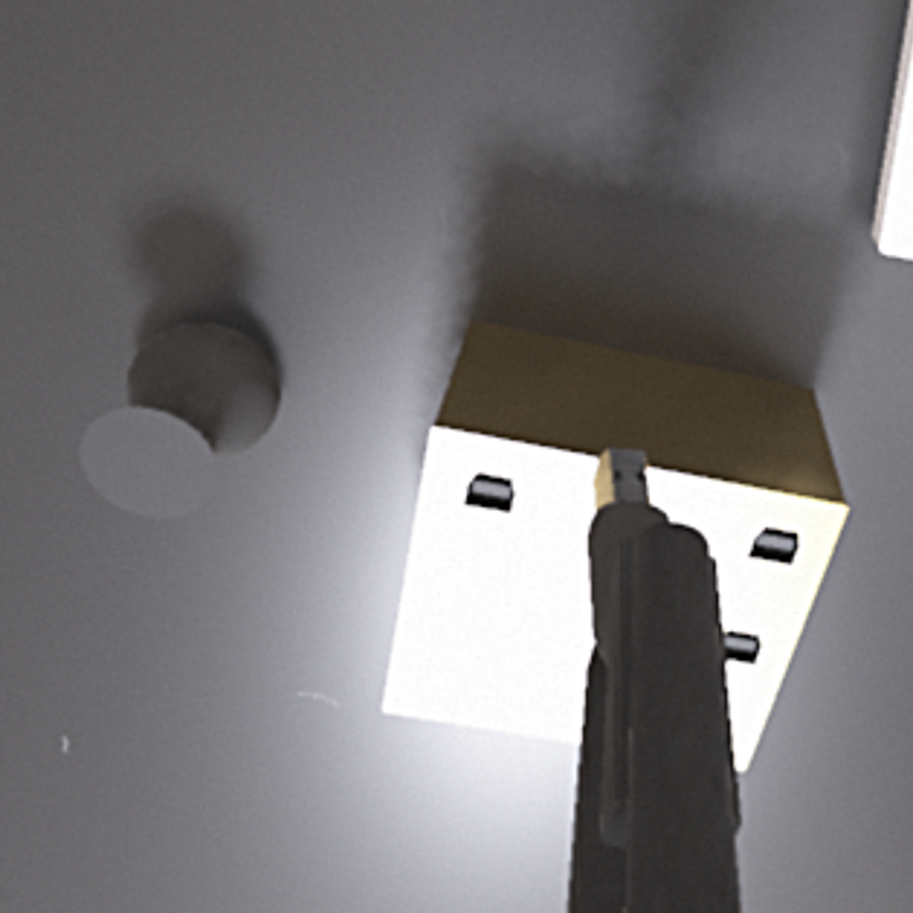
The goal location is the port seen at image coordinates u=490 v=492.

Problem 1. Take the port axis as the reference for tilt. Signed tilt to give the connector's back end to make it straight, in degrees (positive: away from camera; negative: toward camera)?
-9°
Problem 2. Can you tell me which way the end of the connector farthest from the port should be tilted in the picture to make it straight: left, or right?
Left
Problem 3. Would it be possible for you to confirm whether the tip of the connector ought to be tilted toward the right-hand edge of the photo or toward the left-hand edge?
It ought to be tilted toward the right-hand edge.
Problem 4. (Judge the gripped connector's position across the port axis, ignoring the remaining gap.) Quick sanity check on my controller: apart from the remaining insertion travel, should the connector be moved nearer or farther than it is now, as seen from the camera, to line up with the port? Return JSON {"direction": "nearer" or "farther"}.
{"direction": "farther"}
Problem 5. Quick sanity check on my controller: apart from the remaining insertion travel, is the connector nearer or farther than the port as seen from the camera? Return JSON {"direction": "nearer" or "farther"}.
{"direction": "nearer"}
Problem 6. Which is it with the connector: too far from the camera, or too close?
Too close to the camera, 10.8 mm.
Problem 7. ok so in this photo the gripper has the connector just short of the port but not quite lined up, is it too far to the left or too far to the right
too far to the right
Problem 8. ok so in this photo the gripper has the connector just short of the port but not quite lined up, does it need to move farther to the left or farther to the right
farther to the left
